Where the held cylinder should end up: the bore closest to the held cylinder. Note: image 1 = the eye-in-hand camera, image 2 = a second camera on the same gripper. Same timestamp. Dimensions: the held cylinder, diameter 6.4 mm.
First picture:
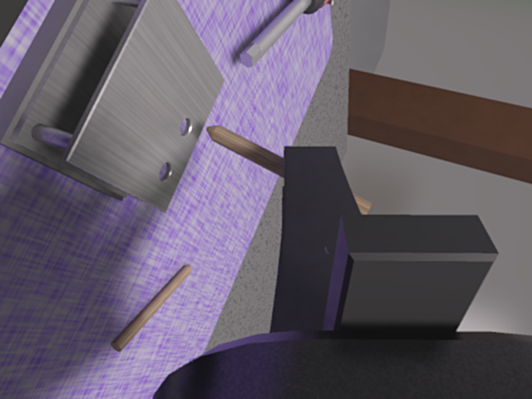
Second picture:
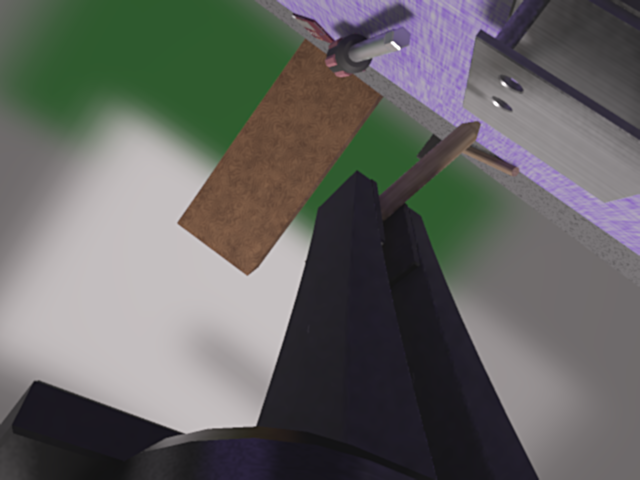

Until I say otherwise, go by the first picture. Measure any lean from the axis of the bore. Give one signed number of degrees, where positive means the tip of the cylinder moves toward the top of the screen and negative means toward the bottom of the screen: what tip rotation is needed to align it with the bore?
-10.3
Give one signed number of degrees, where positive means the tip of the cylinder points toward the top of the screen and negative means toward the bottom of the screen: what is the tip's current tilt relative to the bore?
10.3
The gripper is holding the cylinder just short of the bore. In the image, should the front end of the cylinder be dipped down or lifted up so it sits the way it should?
down
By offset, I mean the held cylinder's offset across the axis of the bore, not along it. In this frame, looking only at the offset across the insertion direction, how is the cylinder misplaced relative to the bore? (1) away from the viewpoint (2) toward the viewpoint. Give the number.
1
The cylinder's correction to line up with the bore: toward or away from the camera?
Toward
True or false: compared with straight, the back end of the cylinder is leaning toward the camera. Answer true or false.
false
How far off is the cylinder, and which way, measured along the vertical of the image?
2 mm toward the top
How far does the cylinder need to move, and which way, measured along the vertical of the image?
2 mm toward the bottom
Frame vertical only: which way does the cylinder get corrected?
Toward the bottom
